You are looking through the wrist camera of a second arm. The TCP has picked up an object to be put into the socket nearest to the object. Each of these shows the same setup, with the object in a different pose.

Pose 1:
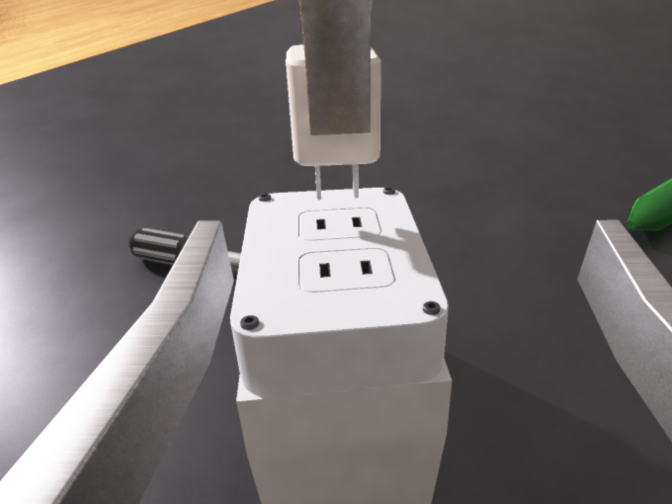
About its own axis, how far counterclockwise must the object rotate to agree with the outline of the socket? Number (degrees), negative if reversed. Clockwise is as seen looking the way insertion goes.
0
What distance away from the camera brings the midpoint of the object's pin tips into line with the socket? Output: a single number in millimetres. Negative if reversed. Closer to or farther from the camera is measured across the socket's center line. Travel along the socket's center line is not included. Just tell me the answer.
0.1
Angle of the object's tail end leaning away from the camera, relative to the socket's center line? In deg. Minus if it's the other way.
0
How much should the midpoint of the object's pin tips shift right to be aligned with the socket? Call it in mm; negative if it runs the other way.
0.1
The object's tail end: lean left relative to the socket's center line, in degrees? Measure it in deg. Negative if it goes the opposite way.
0

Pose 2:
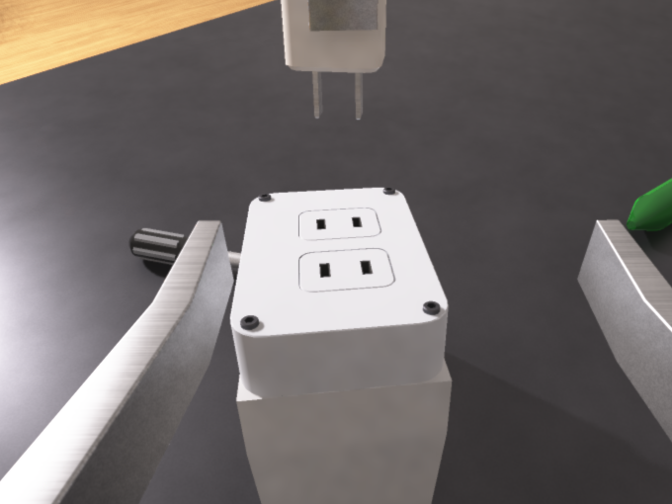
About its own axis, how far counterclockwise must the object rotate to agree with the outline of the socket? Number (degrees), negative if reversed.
12
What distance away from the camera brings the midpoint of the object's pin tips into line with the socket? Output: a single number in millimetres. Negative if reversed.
2.9
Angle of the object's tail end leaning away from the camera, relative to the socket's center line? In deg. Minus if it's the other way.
0
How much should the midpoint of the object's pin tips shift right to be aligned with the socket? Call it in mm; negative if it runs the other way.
-1.4
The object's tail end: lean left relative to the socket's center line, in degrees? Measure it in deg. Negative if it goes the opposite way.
-1

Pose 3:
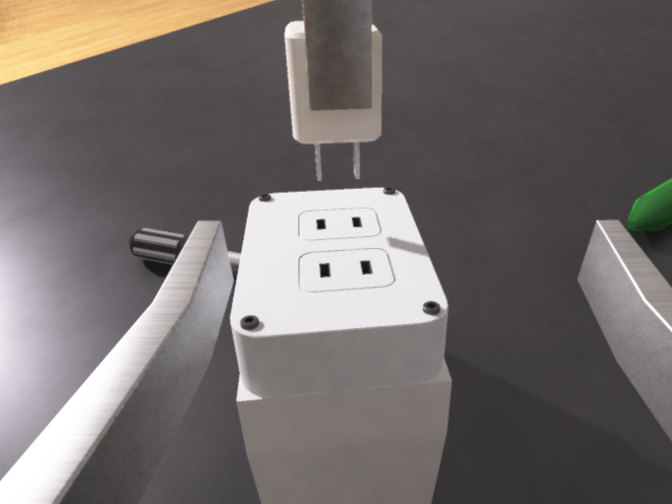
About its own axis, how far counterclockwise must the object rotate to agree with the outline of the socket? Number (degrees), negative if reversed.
0
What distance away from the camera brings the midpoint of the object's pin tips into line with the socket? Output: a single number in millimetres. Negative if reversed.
0.0
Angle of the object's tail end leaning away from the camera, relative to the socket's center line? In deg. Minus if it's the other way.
0
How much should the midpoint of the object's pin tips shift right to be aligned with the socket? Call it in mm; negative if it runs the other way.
-0.4
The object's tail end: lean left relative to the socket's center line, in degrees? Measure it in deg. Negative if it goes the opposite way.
0

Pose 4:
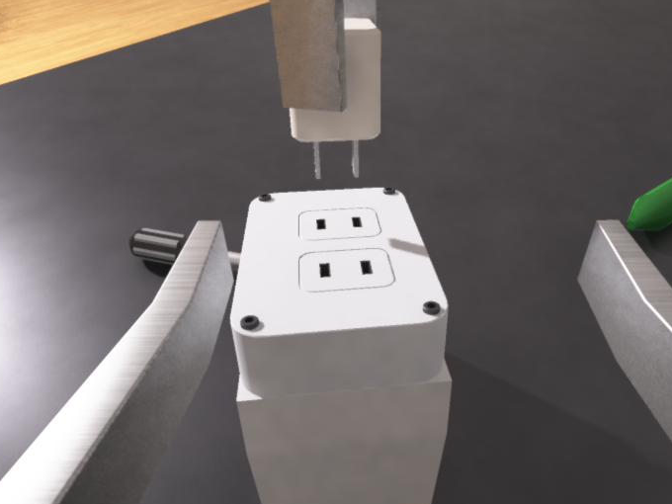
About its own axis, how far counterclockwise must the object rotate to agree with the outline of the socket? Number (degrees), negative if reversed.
0
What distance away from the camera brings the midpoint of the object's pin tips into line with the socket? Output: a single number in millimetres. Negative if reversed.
0.2
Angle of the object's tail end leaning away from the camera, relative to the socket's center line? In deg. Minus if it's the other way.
0
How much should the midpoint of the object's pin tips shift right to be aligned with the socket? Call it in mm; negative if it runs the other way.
0.0
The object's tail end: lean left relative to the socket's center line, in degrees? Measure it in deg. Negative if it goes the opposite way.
0

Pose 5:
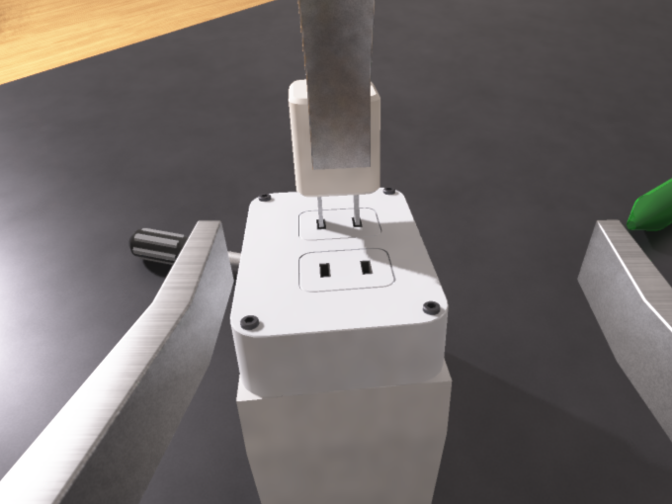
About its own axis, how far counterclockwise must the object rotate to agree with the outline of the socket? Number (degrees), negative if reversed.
0
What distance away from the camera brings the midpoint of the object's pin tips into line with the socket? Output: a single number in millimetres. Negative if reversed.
0.0
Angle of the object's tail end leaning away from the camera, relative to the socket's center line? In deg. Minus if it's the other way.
0
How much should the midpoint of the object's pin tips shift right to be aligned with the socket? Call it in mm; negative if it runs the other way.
0.0
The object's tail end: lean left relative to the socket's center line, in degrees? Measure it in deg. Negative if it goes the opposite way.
0

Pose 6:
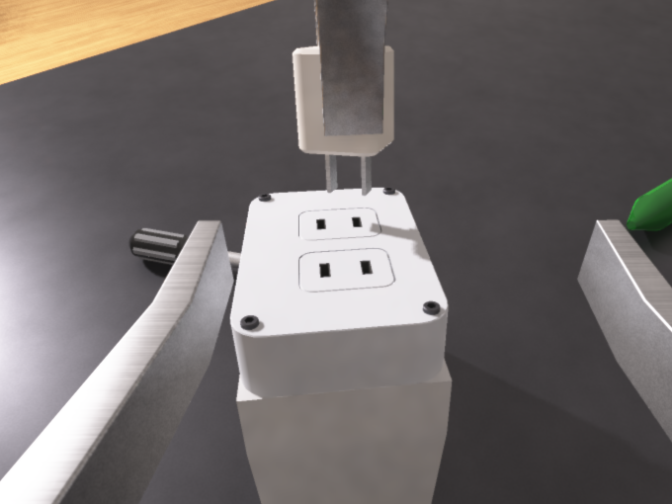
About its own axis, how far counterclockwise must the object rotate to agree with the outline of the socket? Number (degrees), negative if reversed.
24
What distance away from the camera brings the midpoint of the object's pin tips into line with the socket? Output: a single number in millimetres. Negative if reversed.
-2.1
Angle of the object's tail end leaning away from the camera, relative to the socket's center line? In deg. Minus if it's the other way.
7
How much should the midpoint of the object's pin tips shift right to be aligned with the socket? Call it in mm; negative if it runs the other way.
-4.0
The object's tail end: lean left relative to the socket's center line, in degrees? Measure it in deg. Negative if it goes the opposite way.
0

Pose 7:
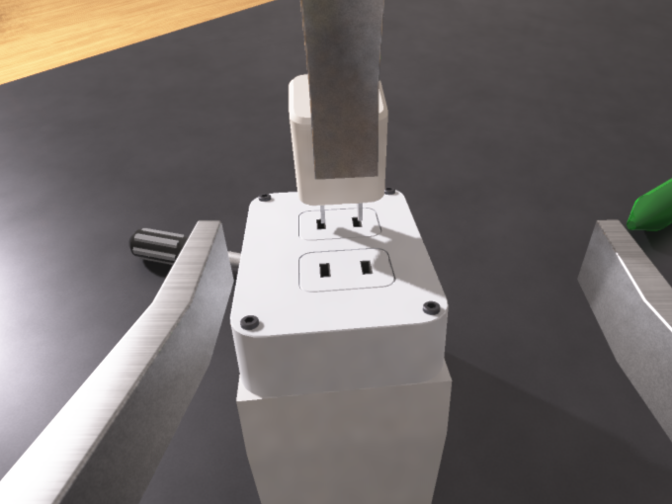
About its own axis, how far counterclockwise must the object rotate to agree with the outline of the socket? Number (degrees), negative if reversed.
0
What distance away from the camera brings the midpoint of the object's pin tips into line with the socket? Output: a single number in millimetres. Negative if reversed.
2.1
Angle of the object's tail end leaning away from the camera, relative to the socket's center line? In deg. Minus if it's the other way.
-15
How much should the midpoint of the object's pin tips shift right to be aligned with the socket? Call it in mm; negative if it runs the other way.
-0.9
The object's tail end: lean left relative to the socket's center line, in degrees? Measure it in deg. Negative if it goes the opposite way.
0

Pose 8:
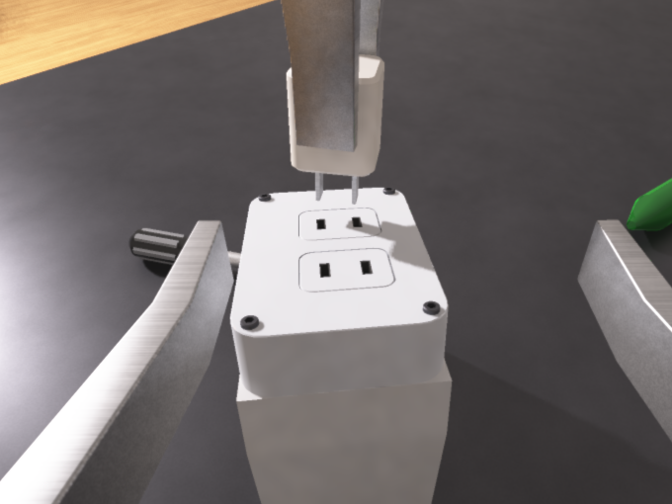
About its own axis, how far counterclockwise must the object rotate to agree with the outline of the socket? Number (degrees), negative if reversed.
13
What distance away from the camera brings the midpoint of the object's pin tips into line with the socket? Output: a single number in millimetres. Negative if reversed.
-4.4
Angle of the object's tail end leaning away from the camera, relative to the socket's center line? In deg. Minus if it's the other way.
-5
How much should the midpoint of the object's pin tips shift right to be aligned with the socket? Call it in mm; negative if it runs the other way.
0.3
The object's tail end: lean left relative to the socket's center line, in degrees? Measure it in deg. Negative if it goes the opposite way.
-2
